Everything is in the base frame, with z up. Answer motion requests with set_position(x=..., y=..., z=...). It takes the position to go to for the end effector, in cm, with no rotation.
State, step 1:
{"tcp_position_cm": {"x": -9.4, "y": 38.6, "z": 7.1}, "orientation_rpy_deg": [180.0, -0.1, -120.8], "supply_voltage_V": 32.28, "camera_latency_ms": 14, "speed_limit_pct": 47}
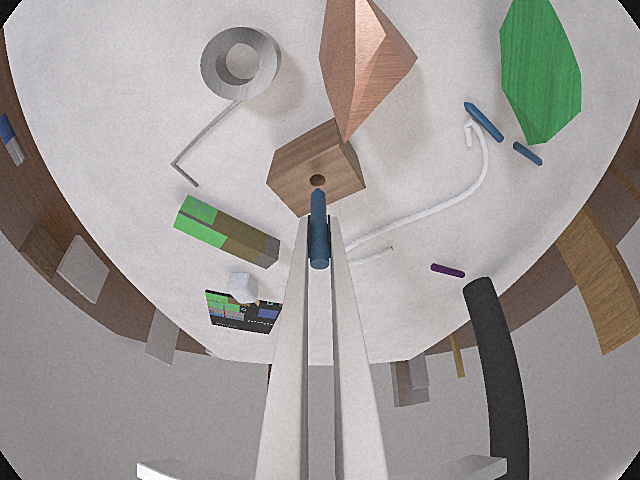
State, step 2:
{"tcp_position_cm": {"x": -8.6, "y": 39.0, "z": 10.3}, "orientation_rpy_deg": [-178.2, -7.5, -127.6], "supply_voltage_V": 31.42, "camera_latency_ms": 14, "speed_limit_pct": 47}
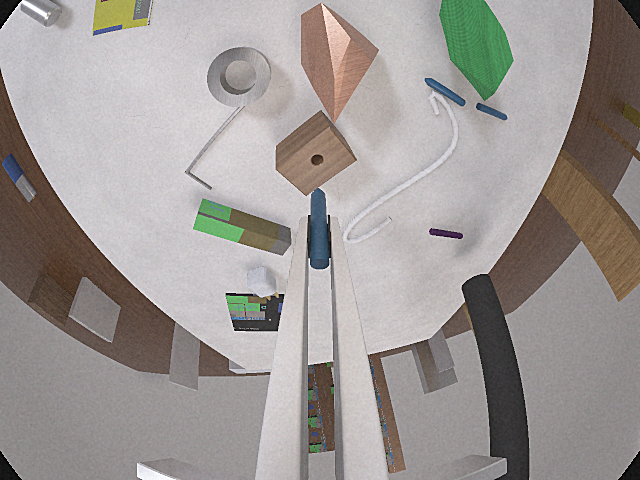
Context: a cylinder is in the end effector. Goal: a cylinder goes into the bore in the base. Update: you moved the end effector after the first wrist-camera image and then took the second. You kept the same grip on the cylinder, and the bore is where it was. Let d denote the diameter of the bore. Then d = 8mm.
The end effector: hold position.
set_position(x=-8.6, y=39.0, z=10.3)
